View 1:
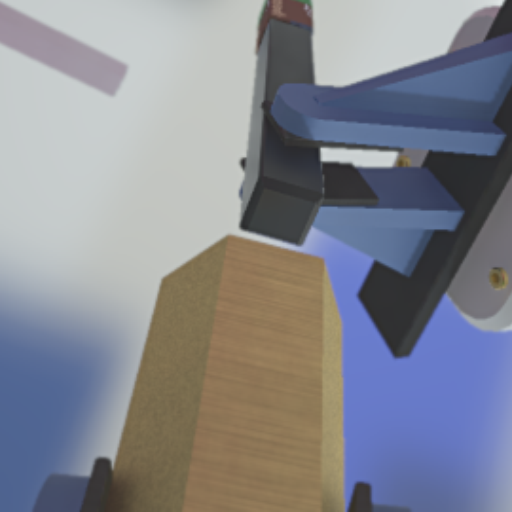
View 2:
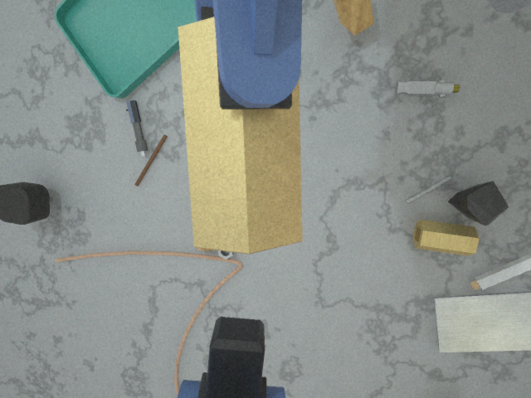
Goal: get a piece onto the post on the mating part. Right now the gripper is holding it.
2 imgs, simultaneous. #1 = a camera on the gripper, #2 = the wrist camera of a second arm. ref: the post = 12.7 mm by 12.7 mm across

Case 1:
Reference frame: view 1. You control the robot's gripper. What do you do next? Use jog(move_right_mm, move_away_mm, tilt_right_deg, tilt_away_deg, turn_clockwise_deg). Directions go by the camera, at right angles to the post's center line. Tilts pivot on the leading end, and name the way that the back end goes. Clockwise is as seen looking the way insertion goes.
jog(4.0, 1.2, 2, -8, 2)
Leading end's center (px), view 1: (253, 298)
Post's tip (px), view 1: (281, 217)
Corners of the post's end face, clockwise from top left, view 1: (262, 185), (318, 202), (298, 246), (244, 231)
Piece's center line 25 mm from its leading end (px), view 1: (234, 466)
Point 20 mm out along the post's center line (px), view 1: (279, 295)
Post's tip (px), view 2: (239, 328)
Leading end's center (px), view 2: (248, 236)
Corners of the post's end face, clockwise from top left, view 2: (220, 315), (260, 319), (261, 343), (214, 339)
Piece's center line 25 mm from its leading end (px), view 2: (243, 134)
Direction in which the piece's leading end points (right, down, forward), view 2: [0.04, 0.99, 0.14]
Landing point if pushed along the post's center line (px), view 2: (240, 319)
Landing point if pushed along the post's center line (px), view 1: (259, 210)
